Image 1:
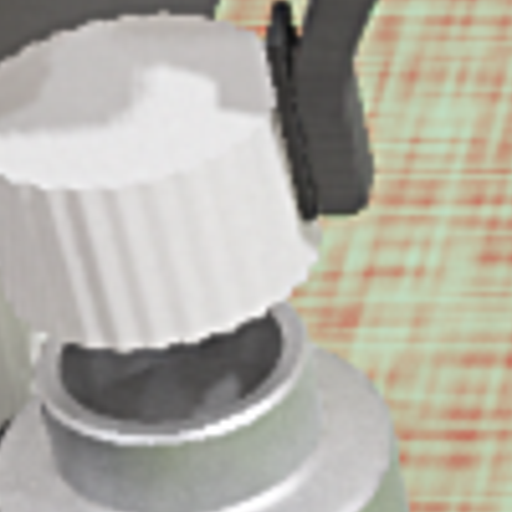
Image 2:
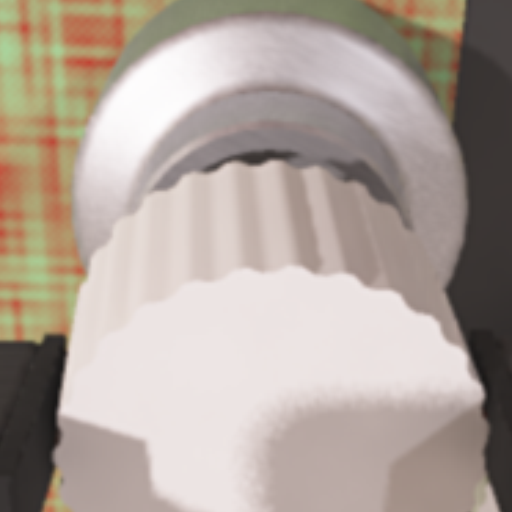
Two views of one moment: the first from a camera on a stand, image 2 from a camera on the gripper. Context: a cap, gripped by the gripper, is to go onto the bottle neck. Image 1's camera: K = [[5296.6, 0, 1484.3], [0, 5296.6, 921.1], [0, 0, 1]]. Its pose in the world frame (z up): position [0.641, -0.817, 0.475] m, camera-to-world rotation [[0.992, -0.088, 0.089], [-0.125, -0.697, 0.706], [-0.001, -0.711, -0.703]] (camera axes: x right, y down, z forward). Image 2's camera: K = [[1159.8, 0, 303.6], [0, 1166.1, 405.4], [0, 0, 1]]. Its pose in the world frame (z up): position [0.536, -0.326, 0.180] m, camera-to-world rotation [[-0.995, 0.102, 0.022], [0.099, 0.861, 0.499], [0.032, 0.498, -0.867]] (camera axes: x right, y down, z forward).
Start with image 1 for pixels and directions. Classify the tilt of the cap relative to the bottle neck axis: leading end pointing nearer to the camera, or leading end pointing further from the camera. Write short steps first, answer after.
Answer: If it were straight, the cap would be seen about 54° from end-on
It's seen about 58° from end-on
Its tail end leans 58 - 54 = 4° further from the camera, so its leading end points nearer to the camera
Answer: nearer

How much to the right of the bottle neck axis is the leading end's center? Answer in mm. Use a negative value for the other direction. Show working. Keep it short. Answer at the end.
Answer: Leading end at [163, 258], bottle neck at [171, 353]
Gap along the axis ≈ 13.4 mm
Pushed straight on, it lands at [182, 342]
Its miss has a component of 13.4 px to the right
Scale that way ≈ 8.07 px/mm
Offset = 13.4 / 8.07 = 1.7 mm
Answer: 1.7

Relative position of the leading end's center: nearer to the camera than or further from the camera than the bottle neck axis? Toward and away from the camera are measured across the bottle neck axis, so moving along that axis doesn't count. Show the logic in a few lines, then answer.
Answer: Image 1: leading end at [163, 258], bottle neck at [171, 353]
Image 2: leading end at [262, 335], bottle neck at [271, 268]
Let g be the gap along the axis, d the offset away from image 1's camera, and s the offset to the right in image 1
s ≈ 1.7 mm
In image 1 it looks 11.7 mm out along the axis: 0.8 g + 0.6 d = 11.7
In image 2 it looks 7.2 mm out along the axis: 0.39 g + 0.88 d + 0.25 s = 7.2
Solving: g = 13.3 mm, d = 1.8 mm
Answer: further

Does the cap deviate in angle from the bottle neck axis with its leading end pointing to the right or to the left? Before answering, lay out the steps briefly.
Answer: Leading end at [163, 258]
20 mm back along its center line: [128, 122]
If it were straight, that would be at [135, 128]
The difference has a component of 5.3 px to the left
At about 8.34 px/mm, that's 5.3 / 8.34 = 0.6 mm
Its tail end leans asin(0.6 / 20) = 2° that way, so its leading end points to the right
Answer: right
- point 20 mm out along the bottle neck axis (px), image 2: [272, 346]
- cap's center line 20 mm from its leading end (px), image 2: [273, 442]
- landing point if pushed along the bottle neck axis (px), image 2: [262, 285]
